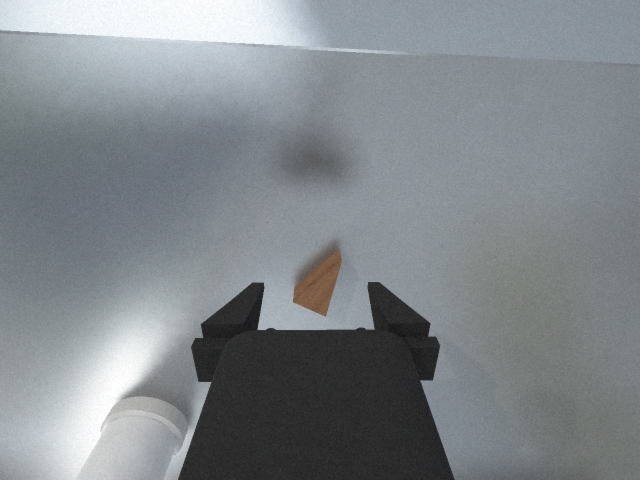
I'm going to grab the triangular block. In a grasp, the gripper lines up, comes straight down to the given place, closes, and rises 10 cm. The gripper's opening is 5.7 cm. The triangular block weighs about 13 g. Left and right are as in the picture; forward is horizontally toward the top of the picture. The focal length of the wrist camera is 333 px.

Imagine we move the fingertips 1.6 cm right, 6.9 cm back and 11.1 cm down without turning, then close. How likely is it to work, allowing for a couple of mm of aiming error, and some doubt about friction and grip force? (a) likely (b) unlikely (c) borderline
b

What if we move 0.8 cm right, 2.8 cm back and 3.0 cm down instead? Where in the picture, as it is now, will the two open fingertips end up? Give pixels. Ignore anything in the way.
[285, 294] and [370, 294]

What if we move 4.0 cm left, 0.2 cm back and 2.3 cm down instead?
[204, 267] and [297, 266]
